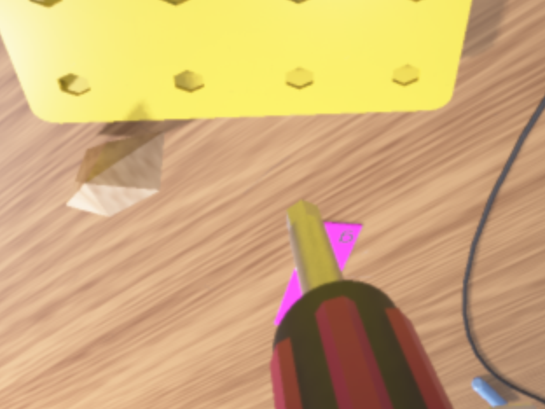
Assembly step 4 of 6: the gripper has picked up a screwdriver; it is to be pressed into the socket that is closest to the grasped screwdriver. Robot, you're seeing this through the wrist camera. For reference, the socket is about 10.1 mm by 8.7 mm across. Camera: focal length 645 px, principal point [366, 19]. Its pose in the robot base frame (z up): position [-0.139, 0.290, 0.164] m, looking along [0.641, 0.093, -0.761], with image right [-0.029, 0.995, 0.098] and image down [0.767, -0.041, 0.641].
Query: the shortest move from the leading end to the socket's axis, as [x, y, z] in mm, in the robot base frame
[-3.1, 0.2, 0.0]
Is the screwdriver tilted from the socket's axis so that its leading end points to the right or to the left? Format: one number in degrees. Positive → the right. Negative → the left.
-7
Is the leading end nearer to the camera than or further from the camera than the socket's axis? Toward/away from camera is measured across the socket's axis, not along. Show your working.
Leading end at [302, 215], socket at [299, 78]
Gap along the axis ≈ 46.3 mm
Pushed straight in, it lands at [299, 85]
Its miss has a component of 7.2 px further from the camera
Scale that way ≈ 2.28 px/mm
Offset = 7.2 / 2.28 = 3.2 mm
Final answer: further
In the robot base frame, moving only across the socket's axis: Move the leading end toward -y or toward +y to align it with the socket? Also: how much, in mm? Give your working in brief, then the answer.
Move to the right ≈ 0.2 mm, along [0.02, 1.00, 0.00]
Move further from the camera ≈ -3.1 mm, along [1.00, -0.02, 0.00]
y: 0.2 × 1.0 + -3.1 × -0.02 = 0.3 mm
Final answer: +y, 0.3 mm
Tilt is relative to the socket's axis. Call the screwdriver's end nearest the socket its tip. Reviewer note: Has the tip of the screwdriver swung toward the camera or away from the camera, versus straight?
The tip has swung 31° away from the camera.
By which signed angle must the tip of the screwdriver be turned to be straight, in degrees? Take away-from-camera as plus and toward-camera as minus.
-31°
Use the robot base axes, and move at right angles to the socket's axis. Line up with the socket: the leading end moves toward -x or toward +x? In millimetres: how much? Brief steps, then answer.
Move to the right ≈ 0.2 mm, along [0.02, 1.00, 0.00]
Move further from the camera ≈ -3.1 mm, along [1.00, -0.02, 0.00]
x: 0.2 × 0.02 + -3.1 × 1.0 = -3.1 mm
Final answer: -x, 3.1 mm
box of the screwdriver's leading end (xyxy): [288, 201, 315, 229]
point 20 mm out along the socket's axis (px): [300, 128]
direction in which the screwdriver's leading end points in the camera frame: [-0.22, -0.14, 0.96]
